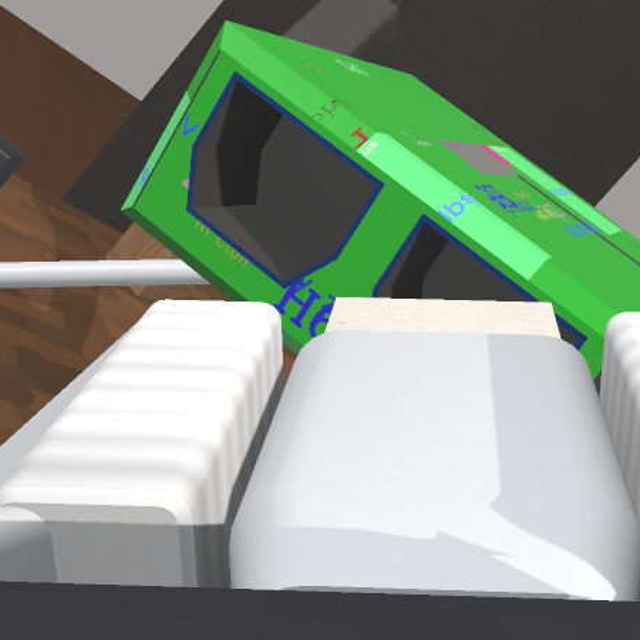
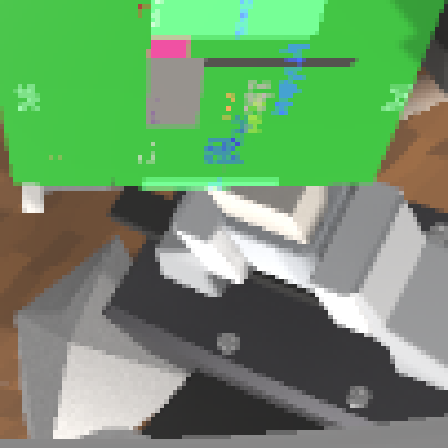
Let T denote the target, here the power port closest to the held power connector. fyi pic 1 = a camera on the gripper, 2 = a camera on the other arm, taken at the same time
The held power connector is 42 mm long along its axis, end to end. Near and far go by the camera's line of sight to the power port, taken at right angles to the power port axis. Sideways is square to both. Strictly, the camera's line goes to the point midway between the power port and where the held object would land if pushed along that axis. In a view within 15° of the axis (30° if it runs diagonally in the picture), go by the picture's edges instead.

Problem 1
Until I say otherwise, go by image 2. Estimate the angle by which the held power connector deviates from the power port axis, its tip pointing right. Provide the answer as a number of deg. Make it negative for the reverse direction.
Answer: -20
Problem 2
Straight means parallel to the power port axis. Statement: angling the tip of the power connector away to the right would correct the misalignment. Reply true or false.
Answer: true
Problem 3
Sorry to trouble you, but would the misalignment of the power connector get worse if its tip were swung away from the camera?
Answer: No
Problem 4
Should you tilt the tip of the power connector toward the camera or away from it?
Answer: away
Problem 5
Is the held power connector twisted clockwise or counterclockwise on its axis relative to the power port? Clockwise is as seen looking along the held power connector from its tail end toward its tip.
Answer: Counterclockwise
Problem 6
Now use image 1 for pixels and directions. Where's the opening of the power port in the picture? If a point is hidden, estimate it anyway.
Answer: (460, 336)
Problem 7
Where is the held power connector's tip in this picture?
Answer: (441, 371)
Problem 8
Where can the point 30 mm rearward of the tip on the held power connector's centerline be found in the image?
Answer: (436, 575)
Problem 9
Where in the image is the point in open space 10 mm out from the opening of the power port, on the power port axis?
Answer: (428, 353)
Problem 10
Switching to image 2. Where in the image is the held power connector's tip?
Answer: (263, 167)
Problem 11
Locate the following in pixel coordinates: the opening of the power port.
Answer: (258, 136)
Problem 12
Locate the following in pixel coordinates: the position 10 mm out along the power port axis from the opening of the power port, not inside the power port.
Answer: (252, 163)
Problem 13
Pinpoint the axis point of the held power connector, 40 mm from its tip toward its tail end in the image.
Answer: (311, 246)
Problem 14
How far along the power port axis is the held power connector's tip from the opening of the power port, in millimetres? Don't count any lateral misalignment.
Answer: 11.5 mm
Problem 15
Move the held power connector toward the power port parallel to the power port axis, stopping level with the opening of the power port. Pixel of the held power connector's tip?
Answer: (271, 135)
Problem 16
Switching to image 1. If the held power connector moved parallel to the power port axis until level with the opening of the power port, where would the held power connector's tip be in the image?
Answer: (476, 349)
